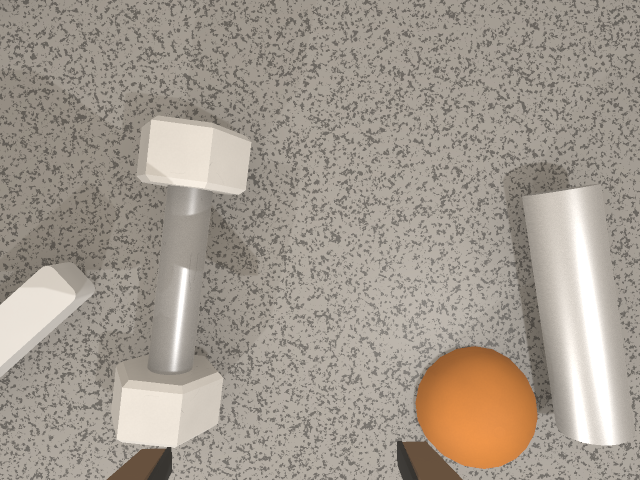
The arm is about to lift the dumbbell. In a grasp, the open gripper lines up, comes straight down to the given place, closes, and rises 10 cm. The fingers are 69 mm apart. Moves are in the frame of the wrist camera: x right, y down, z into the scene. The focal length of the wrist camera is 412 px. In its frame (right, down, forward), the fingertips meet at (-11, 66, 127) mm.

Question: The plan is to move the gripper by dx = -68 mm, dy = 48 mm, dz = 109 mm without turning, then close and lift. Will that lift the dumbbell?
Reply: No

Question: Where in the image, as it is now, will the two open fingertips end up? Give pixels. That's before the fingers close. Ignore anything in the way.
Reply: (121, 441) and (243, 437)

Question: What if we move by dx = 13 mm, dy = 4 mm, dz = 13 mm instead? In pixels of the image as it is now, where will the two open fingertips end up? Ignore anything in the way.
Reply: (226, 450) and (429, 444)

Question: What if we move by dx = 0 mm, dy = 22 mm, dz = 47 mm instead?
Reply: (212, 451) and (376, 446)

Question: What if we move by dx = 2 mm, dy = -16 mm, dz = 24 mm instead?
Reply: (201, 380) and (389, 376)

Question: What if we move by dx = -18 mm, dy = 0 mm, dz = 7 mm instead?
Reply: (124, 447) and (337, 441)

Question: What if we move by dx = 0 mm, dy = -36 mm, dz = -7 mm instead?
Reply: (162, 347) and (401, 342)

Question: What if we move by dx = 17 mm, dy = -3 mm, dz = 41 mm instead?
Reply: (251, 398) and (421, 394)
